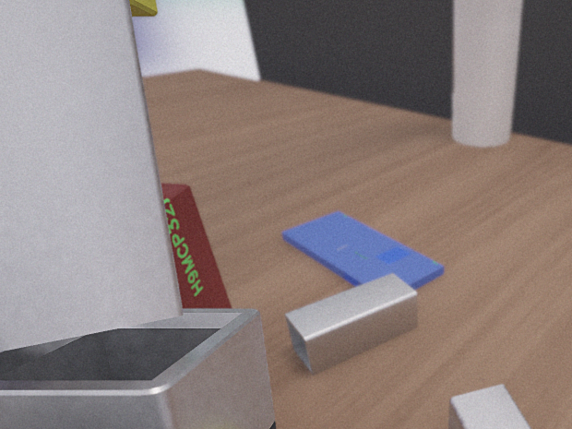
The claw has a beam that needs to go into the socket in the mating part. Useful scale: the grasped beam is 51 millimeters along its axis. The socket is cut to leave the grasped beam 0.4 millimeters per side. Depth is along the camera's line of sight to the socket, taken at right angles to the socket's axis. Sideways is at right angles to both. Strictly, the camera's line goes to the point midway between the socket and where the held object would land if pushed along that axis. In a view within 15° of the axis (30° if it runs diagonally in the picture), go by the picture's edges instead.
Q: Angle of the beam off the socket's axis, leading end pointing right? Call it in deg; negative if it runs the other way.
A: -2
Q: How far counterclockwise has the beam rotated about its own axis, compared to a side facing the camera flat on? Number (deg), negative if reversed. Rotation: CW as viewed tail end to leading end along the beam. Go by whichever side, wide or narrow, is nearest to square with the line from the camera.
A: +19
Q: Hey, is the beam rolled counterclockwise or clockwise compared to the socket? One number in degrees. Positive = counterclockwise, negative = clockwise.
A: -31
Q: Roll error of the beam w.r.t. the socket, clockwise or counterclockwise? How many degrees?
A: Clockwise, 31°
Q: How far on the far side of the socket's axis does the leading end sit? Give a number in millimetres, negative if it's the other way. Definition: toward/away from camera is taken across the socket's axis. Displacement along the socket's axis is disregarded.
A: -1.3
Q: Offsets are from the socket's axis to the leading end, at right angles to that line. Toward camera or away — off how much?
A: 1.3 mm toward the camera.
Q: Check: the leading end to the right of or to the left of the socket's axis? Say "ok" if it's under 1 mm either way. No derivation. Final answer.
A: Left
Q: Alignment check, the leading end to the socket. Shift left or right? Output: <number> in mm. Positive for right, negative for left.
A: +4.6
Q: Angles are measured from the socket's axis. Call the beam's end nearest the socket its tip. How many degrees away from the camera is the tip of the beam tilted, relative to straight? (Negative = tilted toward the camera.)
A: -7°
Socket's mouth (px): (116, 340)
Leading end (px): (68, 325)
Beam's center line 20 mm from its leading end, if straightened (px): (20, 161)
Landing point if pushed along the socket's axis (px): (75, 351)
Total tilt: 8°
